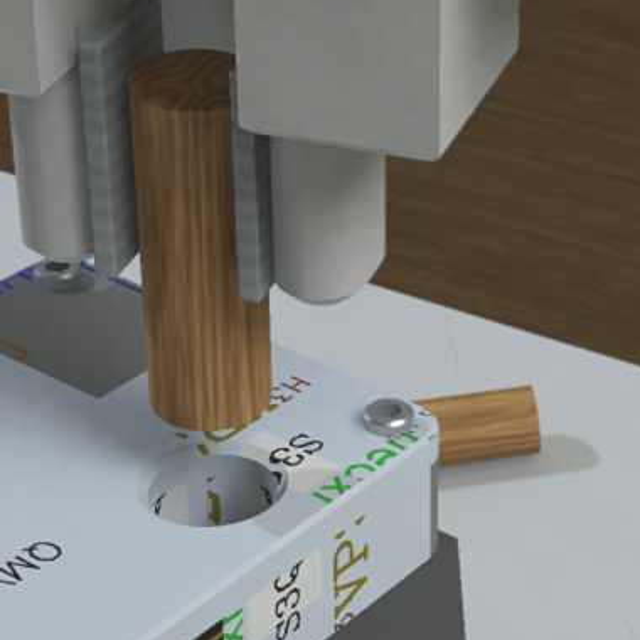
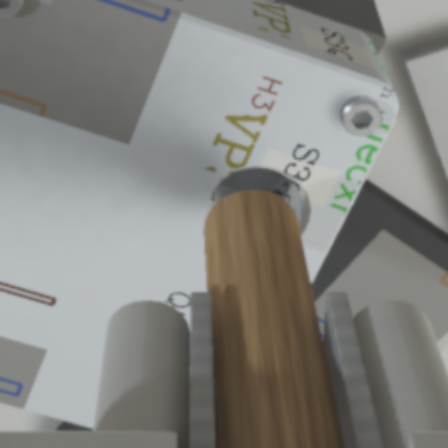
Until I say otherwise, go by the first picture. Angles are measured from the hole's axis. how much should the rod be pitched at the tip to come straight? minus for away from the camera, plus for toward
+3°

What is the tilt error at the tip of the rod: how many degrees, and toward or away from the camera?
3° away from the camera

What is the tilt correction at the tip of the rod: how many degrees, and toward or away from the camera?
3° toward the camera

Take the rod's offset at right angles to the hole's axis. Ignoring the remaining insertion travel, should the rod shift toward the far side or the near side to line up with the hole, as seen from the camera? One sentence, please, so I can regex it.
It should shift toward the near side.

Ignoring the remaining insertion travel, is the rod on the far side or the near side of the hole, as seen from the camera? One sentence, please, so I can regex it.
It is on the far side.
